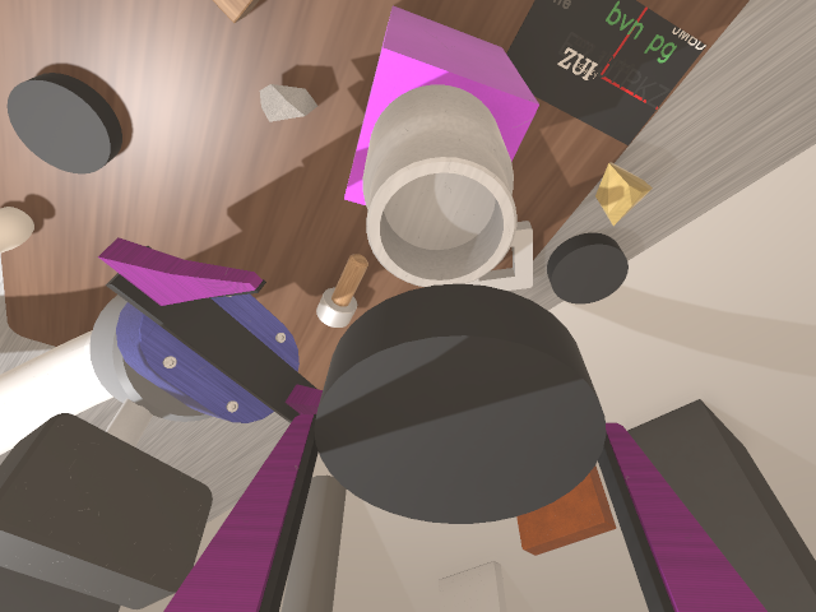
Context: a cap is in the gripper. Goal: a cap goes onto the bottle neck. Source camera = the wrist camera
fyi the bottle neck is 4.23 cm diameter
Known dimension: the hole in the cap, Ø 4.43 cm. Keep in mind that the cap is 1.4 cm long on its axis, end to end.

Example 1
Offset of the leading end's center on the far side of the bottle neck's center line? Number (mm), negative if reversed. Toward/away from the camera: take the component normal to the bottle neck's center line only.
2.0
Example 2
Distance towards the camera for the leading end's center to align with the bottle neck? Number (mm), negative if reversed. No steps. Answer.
2.0
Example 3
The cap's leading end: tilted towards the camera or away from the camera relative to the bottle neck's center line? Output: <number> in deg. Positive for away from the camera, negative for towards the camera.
6
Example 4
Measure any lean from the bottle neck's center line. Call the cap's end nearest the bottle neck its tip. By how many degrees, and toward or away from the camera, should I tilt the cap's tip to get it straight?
6 degrees, toward the camera.
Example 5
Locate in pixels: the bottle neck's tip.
(441, 231)
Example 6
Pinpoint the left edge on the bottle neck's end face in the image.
(370, 238)
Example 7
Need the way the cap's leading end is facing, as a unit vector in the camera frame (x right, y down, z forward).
[0.05, -0.58, 0.81]
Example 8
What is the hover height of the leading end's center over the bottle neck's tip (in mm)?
54.2
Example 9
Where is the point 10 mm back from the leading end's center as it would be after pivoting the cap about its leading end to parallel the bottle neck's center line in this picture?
(457, 432)
